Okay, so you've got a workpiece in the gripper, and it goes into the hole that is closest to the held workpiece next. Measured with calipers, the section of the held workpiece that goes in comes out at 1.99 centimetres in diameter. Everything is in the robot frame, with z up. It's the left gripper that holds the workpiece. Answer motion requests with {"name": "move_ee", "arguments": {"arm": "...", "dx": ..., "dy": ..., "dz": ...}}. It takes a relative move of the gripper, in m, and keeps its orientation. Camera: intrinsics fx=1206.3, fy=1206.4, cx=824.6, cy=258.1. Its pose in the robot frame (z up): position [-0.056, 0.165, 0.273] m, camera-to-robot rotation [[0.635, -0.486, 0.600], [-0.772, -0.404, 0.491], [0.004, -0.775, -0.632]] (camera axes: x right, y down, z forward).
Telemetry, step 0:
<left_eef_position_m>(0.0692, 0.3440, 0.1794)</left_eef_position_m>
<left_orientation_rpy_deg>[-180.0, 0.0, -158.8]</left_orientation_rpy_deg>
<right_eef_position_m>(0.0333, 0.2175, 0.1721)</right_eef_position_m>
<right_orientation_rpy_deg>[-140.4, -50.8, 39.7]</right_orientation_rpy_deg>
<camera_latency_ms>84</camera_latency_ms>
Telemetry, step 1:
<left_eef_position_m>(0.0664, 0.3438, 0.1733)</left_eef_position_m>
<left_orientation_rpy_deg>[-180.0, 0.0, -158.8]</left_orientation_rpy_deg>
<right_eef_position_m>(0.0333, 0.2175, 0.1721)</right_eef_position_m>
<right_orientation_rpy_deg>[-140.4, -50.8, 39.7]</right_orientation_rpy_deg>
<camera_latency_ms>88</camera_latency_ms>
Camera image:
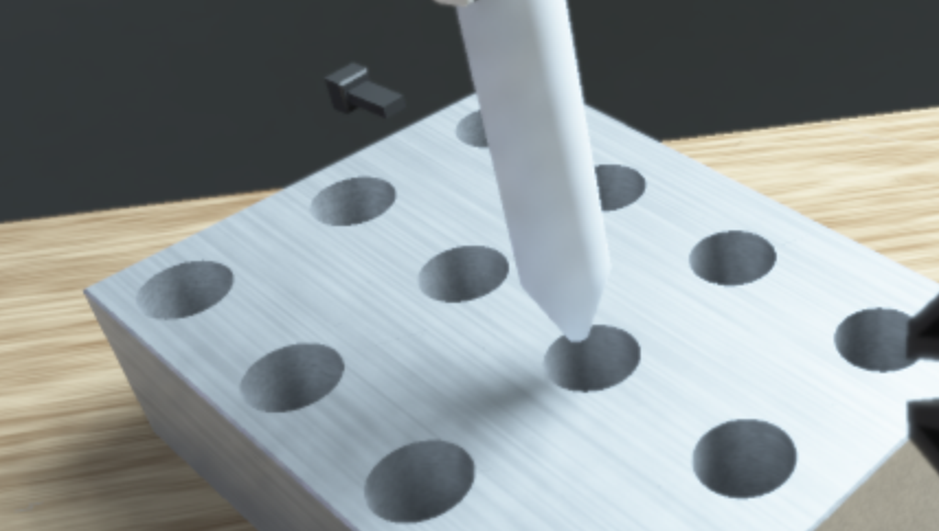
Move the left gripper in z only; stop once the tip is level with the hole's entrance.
{"name": "move_ee", "arguments": {"arm": "left", "dx": 0.0000, "dy": 0.0000, "dz": -0.0121}}
